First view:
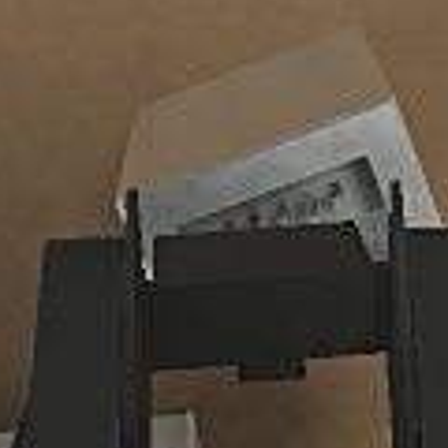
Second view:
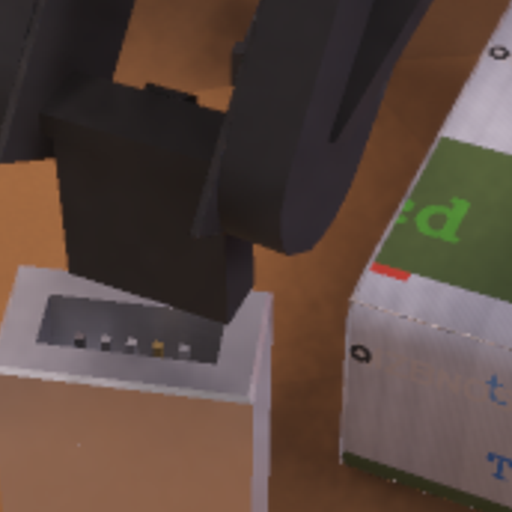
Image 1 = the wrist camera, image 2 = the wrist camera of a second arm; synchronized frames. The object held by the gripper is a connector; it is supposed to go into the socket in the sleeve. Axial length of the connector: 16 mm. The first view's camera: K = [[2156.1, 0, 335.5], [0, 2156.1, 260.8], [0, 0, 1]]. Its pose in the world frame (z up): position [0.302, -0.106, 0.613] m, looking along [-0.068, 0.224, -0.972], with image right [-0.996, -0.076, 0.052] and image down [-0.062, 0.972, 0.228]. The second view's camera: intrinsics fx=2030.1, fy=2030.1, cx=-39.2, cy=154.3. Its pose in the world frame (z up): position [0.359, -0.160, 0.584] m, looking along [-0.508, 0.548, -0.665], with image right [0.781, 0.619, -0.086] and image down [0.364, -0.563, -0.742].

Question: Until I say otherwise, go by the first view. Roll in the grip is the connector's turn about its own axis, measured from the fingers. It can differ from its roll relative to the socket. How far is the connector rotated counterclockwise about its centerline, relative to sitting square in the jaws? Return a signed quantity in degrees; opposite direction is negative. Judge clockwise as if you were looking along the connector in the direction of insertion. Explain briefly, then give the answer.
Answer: Across its leading end, its midline runs from (156, 269) to (355, 253)
Square in the fingers, that would run from (155, 265) to (356, 257)
So it's rolled about 2° counterclockwise
Answer: 2
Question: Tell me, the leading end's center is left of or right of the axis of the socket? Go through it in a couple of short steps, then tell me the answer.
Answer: Leading end at (256, 261), socket at (284, 226)
Gap along the axis ≈ 4.9 mm
Pushed straight in, it lands at (255, 244)
Its miss has a component of 29.5 px left
Scale that way ≈ 14.93 px/mm
Offset = 29.5 / 14.93 = 2.0 mm
Answer: left
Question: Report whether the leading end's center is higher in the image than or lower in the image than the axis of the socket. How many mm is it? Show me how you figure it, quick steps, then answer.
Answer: Leading end at (256, 261), socket at (284, 226)
Gap along the axis ≈ 4.9 mm
Pushed straight in, it lands at (255, 244)
Its miss has a component of 17.7 px down in the image
Scale that way ≈ 14.57 px/mm
Offset = 17.7 / 14.57 = 1.2 mm
Answer: 1.2 mm lower
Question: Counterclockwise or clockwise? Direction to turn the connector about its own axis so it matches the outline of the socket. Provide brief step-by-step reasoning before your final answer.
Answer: Across its leading end, its midline runs from (156, 269) to (355, 253)
Matched to the socket, that would run from (162, 297) to (349, 225)
So it's rolled about 17° clockwise
Answer: counterclockwise
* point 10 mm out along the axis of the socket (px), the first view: (289, 260)
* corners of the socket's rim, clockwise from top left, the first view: (174, 227), (366, 154), (393, 225), (203, 297)
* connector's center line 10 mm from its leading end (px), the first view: (263, 296)
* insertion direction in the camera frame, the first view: [-0.05, -0.23, 0.97]
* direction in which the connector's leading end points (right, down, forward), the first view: [-0.08, -0.21, 0.97]
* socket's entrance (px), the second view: (131, 328)
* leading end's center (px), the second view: (160, 281)
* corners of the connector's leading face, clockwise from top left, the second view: (96, 237), (254, 287), (228, 328), (68, 276)
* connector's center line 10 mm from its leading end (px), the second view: (153, 182)
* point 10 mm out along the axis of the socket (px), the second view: (127, 233)
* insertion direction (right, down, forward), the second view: [0.09, 0.74, 0.66]
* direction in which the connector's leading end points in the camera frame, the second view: [0.12, 0.74, 0.66]
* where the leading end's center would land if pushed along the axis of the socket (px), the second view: (162, 327)
